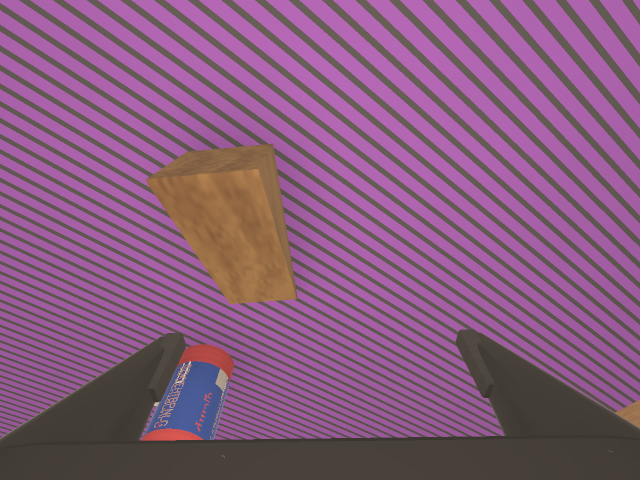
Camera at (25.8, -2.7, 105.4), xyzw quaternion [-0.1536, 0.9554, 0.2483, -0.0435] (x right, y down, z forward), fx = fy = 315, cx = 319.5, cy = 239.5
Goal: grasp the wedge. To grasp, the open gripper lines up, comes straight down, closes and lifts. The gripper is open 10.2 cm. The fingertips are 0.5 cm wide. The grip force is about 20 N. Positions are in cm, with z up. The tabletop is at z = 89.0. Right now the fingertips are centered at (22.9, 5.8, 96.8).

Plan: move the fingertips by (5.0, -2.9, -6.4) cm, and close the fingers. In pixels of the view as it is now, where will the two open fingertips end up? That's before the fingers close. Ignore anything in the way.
(136, 176) and (346, 173)

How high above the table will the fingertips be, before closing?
1.4 cm

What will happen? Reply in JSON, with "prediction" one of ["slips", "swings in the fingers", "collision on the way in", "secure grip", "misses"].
{"prediction": "secure grip"}
